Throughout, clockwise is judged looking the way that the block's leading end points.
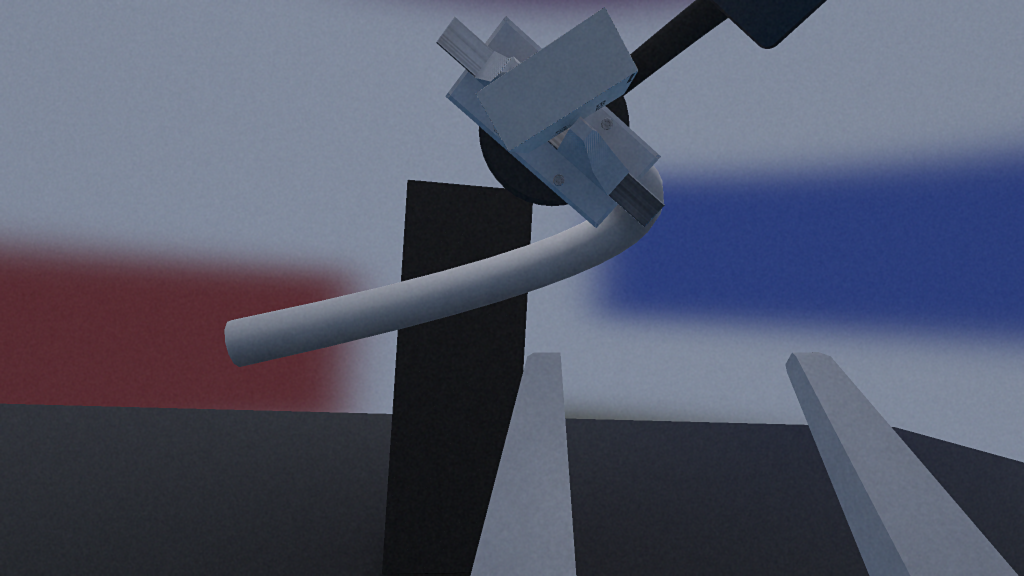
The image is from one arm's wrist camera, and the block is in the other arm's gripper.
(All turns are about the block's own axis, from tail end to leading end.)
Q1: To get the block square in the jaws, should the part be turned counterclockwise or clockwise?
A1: clockwise
